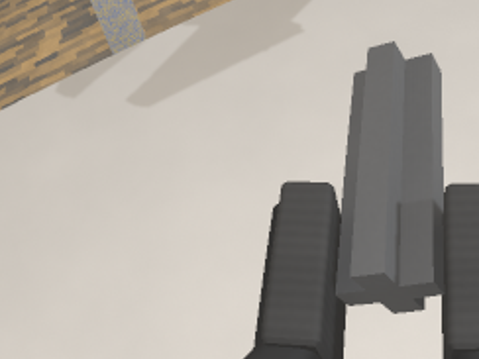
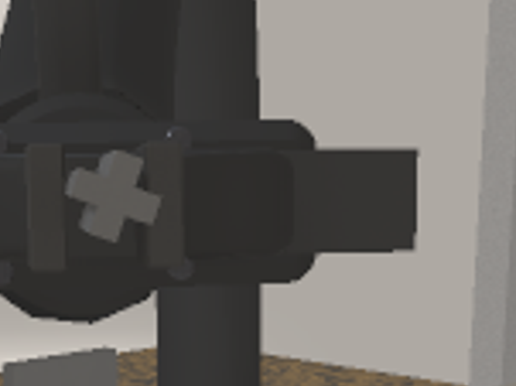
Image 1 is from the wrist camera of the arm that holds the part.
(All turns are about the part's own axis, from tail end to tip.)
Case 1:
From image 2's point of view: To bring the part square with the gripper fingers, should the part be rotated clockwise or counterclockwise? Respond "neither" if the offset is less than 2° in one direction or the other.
Counterclockwise
